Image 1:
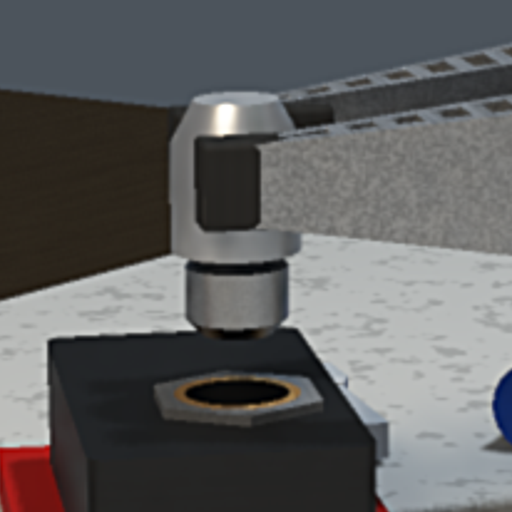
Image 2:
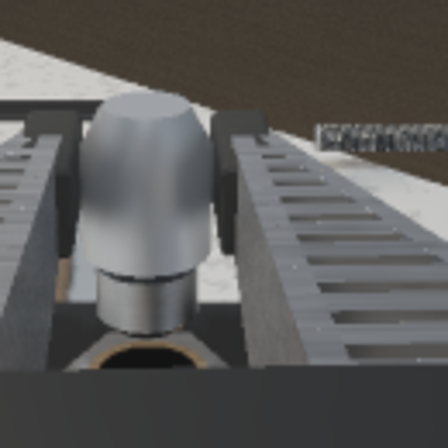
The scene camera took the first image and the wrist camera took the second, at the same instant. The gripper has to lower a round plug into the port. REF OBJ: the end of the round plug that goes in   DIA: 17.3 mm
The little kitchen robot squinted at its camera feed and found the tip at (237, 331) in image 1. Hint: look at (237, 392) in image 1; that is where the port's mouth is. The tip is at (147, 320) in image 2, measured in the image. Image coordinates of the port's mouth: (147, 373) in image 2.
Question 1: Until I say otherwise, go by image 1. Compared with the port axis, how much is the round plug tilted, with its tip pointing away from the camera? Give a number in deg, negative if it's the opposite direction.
0.0

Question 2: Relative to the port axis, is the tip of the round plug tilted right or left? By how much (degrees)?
0.0°

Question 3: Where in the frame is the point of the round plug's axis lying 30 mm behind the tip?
(236, 152)

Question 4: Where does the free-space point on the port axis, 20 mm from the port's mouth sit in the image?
(236, 276)

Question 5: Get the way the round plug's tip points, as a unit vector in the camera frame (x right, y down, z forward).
[0.04, 0.94, 0.34]

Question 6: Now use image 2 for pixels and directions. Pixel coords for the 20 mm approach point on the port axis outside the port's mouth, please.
(147, 270)

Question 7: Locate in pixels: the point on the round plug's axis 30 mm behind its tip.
(146, 156)

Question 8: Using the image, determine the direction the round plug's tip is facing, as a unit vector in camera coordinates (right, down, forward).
[-0.02, 0.94, 0.34]

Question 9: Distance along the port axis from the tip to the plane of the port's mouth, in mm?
10.5 mm

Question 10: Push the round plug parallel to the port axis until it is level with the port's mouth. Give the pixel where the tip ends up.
(147, 373)

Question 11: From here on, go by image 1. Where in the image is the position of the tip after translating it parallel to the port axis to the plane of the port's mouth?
(237, 392)

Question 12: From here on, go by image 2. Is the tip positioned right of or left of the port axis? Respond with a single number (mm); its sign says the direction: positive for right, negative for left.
0.0
